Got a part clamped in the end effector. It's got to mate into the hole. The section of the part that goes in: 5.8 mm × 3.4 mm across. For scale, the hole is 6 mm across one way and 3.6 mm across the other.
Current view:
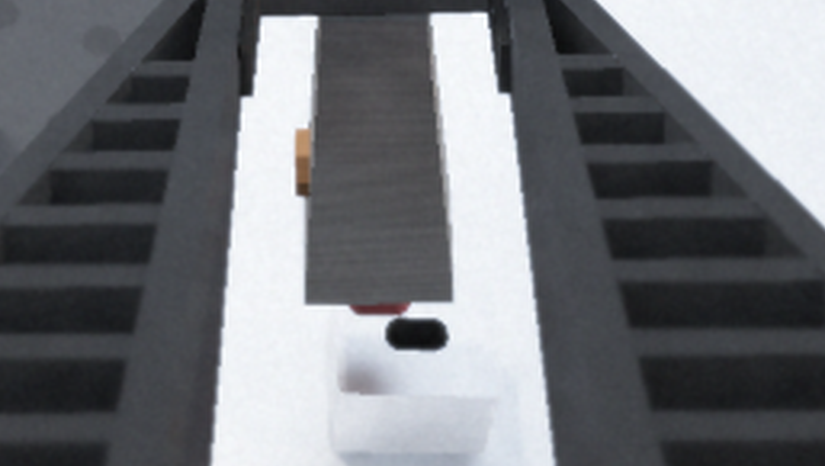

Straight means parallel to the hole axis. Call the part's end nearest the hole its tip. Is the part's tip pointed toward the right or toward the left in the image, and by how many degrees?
Toward the right, 5.7°
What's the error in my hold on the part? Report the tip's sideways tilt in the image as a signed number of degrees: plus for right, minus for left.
5.7°
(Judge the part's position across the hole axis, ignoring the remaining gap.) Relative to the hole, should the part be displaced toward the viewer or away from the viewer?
Away from the viewer
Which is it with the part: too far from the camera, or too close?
Too close to the camera, 1 mm.
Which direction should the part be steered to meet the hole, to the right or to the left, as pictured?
It should be steered to the right.
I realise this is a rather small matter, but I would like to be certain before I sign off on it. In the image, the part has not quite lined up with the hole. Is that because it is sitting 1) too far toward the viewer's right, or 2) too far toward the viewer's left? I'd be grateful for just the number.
2
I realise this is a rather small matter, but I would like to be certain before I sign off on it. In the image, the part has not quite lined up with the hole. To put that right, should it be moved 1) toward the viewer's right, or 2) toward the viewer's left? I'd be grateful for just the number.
1
